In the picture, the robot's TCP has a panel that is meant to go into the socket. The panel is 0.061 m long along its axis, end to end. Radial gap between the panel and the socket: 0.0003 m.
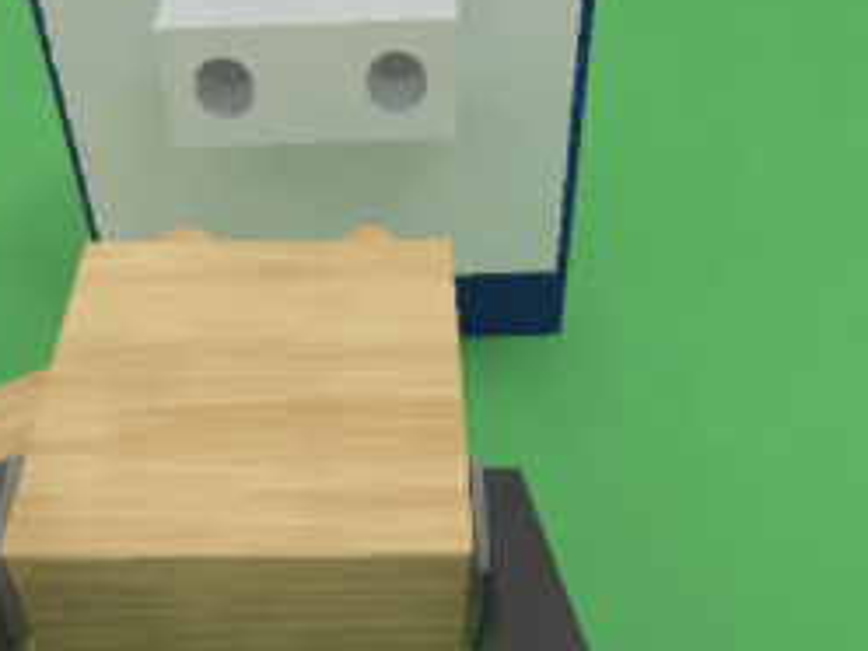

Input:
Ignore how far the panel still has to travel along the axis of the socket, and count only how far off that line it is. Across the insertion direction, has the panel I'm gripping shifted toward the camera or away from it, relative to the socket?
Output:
It has shifted away from the camera.

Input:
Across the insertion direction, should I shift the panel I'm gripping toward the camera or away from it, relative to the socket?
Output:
I should shift it toward the camera.

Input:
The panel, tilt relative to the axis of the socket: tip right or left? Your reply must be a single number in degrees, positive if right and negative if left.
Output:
0

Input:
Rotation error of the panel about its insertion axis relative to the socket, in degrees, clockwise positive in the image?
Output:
+2

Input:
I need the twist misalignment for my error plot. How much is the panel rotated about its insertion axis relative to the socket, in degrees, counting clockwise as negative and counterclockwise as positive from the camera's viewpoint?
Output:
-2°

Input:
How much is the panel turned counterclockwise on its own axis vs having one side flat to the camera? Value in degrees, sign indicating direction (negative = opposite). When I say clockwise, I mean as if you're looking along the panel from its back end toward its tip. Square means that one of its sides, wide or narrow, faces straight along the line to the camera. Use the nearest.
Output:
9

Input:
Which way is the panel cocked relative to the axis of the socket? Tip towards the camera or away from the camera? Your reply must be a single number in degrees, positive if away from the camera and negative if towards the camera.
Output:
0

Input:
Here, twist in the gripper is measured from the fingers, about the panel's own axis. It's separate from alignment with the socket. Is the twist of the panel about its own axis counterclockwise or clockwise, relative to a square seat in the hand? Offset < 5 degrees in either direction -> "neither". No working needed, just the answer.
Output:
neither

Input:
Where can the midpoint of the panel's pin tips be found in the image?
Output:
[278, 251]

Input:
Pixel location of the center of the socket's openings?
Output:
[310, 85]

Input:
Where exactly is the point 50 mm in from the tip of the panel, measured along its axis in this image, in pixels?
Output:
[252, 527]

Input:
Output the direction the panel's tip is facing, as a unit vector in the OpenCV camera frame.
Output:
[-0.01, -0.77, 0.64]

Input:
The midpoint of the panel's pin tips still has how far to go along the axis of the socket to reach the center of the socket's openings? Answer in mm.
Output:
23.5 mm

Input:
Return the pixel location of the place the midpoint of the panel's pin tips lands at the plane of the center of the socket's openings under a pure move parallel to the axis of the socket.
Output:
[287, 158]

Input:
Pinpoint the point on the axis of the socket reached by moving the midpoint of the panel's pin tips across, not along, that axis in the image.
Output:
[303, 176]
